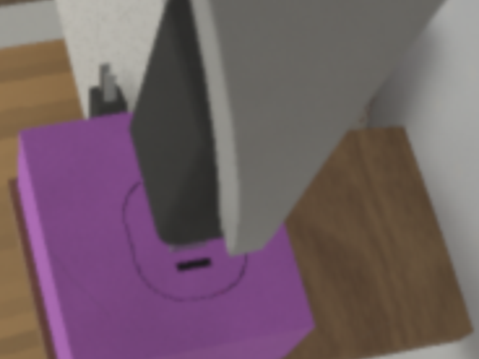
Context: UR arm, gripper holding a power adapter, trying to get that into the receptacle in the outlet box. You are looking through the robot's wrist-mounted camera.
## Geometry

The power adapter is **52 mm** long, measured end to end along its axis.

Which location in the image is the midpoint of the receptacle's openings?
(185, 233)

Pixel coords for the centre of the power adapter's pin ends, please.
(177, 213)

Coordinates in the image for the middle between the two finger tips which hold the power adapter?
(213, 145)

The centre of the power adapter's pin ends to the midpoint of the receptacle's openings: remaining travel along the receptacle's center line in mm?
9.3 mm

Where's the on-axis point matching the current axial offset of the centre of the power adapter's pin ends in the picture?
(194, 212)

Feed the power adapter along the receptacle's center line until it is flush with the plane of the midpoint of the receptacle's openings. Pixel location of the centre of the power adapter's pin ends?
(168, 234)

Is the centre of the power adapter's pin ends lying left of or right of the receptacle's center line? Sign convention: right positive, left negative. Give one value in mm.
-2.7

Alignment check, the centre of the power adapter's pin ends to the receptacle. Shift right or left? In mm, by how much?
Right, 2.7 mm

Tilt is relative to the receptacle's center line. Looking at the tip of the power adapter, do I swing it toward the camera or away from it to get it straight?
Toward

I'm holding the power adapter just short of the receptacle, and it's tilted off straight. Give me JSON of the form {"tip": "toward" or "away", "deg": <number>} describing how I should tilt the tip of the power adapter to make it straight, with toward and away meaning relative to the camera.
{"tip": "toward", "deg": 2.9}

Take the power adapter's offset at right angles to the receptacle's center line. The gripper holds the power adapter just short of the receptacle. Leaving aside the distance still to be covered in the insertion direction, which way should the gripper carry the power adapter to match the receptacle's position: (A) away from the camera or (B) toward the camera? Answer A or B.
A

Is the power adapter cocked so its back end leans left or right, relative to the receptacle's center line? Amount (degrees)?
Right, 1.5°

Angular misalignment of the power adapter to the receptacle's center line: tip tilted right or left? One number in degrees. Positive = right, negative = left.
-1.5
